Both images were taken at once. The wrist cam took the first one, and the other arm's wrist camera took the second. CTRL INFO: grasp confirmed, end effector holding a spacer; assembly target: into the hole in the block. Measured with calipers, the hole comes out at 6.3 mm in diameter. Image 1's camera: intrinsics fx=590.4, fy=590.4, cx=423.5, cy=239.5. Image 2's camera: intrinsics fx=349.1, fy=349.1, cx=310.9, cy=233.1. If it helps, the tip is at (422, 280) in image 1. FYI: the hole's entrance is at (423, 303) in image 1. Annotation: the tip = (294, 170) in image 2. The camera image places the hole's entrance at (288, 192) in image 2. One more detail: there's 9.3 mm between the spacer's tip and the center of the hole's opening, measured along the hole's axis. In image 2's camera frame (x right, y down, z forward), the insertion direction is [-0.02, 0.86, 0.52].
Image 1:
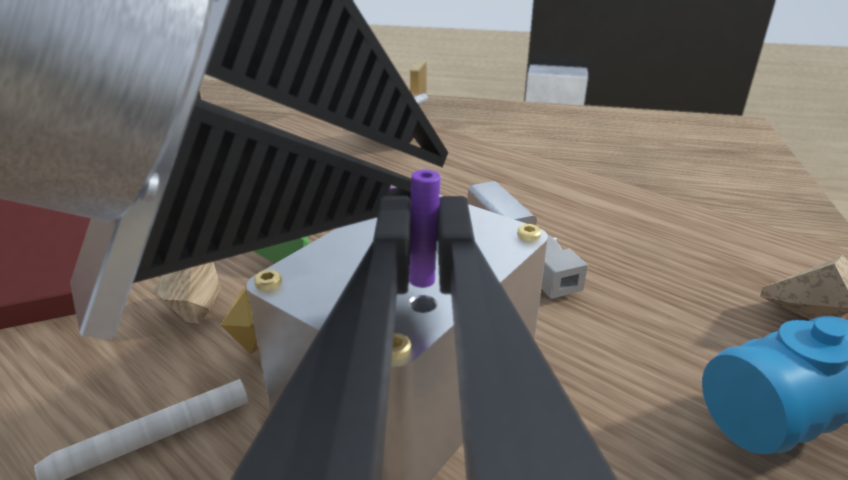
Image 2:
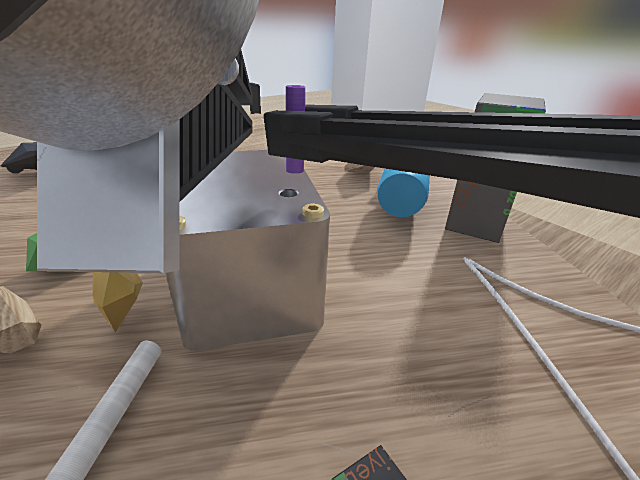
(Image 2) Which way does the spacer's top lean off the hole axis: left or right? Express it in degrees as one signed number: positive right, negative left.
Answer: +1

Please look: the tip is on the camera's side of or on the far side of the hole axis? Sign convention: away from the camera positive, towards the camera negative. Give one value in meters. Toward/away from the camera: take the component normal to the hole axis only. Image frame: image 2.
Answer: -0.0024

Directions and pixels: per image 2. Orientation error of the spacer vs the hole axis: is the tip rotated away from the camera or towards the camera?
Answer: towards

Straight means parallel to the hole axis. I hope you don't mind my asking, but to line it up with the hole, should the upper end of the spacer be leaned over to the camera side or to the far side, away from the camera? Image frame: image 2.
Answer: Camera side
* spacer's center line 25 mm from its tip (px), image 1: (425, 182)
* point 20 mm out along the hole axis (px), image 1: (422, 233)
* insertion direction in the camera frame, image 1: [0.00, 0.85, 0.52]
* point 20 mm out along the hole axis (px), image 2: (287, 137)
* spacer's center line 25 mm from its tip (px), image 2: (295, 91)
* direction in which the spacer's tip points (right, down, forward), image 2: [-0.03, 0.88, 0.48]
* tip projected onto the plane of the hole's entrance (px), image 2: (294, 195)
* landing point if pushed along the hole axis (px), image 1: (422, 312)
